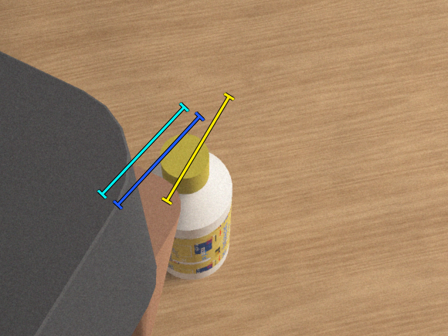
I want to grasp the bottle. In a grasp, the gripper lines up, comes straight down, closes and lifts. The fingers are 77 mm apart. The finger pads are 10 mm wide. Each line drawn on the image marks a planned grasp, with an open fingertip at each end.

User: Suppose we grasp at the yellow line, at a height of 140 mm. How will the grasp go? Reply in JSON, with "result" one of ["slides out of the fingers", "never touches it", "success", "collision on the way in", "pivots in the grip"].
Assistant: {"result": "success"}
